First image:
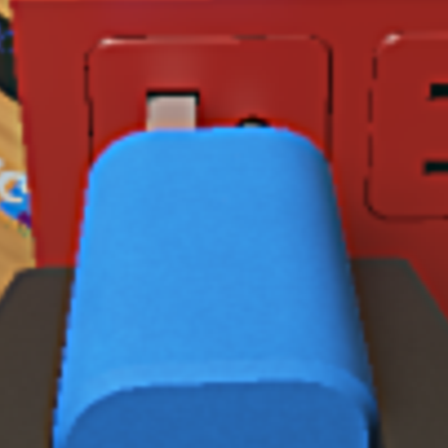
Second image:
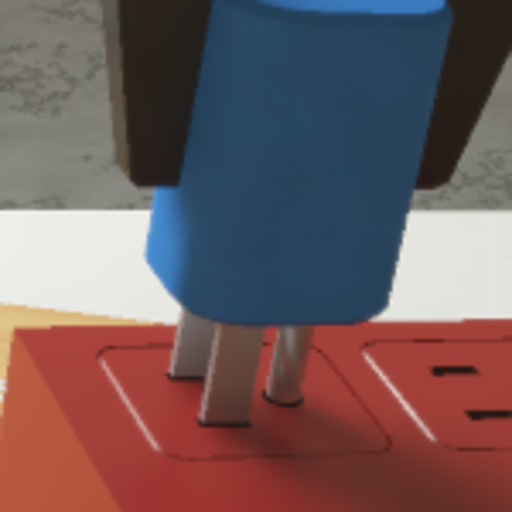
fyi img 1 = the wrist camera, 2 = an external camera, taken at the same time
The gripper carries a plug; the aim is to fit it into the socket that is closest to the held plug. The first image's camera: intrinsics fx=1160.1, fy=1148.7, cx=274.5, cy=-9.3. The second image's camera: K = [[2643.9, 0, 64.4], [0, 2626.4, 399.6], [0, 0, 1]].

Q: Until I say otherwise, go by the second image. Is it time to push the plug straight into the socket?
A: Yes. It's lined up and straight, so guide it straight in.
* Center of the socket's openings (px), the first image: (211, 135)
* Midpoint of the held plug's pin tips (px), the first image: (209, 138)
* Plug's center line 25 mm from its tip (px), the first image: (212, 246)
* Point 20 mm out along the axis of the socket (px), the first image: (212, 219)
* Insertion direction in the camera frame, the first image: [-0.06, -0.42, 0.91]
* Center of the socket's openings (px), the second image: (243, 398)
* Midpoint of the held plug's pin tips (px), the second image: (242, 398)
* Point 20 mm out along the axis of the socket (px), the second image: (267, 267)
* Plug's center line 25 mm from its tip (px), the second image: (274, 232)
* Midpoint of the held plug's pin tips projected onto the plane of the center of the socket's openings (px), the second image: (242, 399)
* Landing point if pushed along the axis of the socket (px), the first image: (209, 137)
